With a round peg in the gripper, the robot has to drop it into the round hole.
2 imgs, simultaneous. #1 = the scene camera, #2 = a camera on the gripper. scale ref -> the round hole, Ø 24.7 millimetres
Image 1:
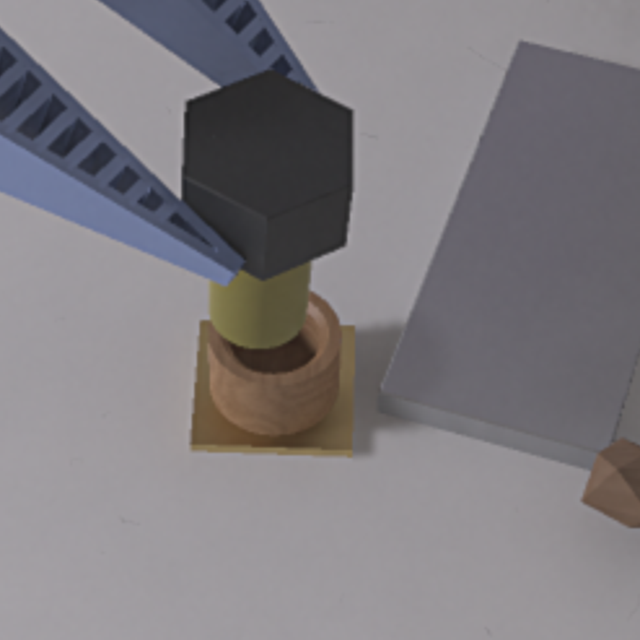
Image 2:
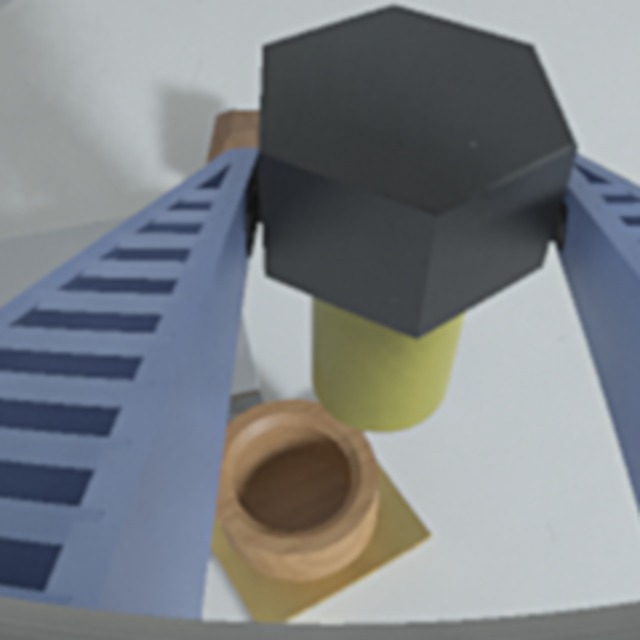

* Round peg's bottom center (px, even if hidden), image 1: (257, 310)
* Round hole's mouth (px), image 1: (274, 332)
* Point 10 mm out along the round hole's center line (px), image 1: (275, 307)
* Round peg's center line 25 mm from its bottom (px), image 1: (261, 248)
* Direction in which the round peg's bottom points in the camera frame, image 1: [-0.07, 0.50, 0.86]
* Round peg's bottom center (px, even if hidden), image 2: (379, 377)
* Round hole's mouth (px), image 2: (291, 474)
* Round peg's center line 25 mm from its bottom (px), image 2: (390, 288)
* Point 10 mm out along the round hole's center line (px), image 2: (287, 455)
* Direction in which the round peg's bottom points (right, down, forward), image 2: [-0.05, 0.79, 0.61]
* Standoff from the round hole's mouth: 30 mm
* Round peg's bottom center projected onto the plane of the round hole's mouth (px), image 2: (376, 445)
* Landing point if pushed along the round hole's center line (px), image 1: (258, 386)
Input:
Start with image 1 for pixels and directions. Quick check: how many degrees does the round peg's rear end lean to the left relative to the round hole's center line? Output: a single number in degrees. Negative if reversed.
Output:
-2
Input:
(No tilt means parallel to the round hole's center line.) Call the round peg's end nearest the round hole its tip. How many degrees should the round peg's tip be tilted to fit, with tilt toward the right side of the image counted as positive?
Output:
2°
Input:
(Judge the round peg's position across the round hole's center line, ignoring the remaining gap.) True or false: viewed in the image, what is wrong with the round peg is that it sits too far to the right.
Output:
False
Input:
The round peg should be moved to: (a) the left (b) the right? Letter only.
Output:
b
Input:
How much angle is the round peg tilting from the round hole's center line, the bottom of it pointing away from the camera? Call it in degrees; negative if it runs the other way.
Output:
5
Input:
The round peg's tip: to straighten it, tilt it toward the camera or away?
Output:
Toward, by 5°.
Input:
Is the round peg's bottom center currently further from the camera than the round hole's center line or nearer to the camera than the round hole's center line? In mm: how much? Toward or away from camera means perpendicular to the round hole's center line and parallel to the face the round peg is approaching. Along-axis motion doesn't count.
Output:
Nearer, 18 mm
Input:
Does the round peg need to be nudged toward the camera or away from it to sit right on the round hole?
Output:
Away from it
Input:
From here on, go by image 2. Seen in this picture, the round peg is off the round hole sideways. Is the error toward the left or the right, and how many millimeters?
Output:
Toward the right, 18 mm
